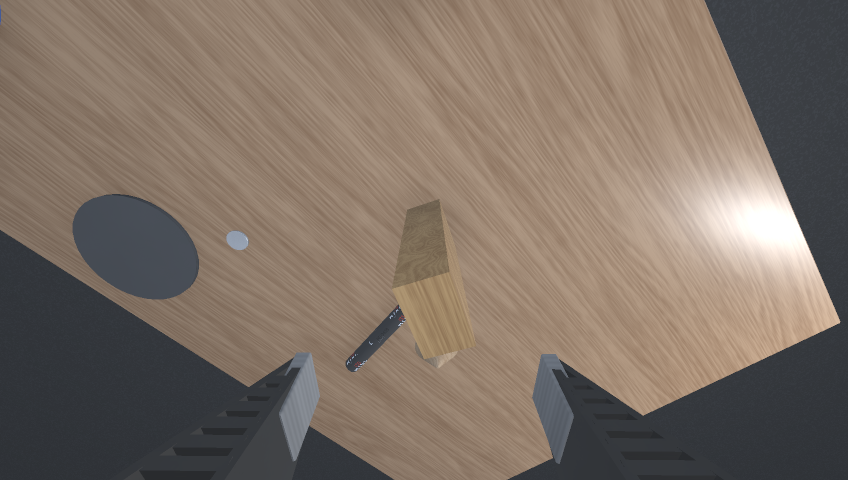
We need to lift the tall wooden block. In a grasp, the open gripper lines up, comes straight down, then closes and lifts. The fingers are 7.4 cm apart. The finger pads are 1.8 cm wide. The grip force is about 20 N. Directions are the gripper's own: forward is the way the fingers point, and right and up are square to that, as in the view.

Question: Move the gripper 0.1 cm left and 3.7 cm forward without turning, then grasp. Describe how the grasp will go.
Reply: The fingers miss it, and close on air.

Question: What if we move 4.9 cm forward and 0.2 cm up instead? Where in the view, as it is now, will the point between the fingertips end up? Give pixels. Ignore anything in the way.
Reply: [426, 288]

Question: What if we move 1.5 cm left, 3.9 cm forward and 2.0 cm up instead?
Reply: [392, 266]

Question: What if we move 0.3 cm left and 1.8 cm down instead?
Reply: [418, 411]

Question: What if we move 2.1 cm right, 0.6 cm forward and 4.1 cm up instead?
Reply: [496, 261]

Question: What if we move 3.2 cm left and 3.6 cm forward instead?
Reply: [353, 309]

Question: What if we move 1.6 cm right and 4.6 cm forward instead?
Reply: [459, 296]

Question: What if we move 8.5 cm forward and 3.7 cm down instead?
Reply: [426, 309]

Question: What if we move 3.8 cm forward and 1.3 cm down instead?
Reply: [426, 329]
